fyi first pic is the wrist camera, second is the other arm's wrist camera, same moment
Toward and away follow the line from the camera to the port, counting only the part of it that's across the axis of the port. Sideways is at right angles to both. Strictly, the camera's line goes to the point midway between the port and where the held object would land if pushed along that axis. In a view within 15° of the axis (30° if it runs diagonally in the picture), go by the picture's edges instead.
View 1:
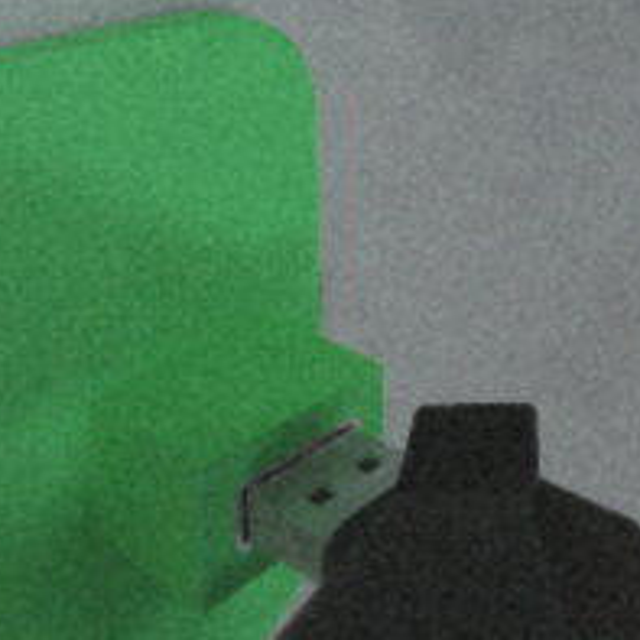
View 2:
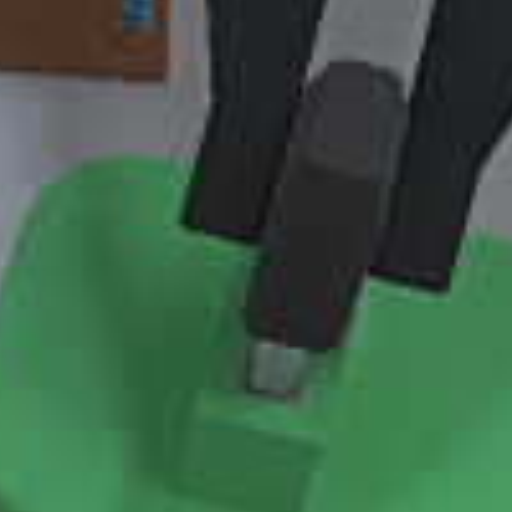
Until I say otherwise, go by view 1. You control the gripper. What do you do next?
It's lined up and straight, so guide it straight in.
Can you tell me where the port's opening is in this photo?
(299, 480)
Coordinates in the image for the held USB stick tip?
(302, 481)
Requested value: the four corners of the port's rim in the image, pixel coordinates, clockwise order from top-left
(240, 490), (352, 421), (353, 471), (242, 545)
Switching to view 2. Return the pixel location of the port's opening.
(282, 341)
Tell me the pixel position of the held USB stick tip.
(281, 341)
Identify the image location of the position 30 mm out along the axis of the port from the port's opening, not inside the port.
(330, 157)
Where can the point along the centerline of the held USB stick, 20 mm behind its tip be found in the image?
(320, 225)
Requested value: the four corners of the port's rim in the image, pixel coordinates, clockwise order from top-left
(271, 284), (320, 295), (293, 401), (243, 389)
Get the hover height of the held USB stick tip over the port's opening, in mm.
0
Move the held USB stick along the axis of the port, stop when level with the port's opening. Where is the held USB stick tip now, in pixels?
(281, 342)
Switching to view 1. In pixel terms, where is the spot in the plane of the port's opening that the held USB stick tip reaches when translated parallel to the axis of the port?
(301, 480)
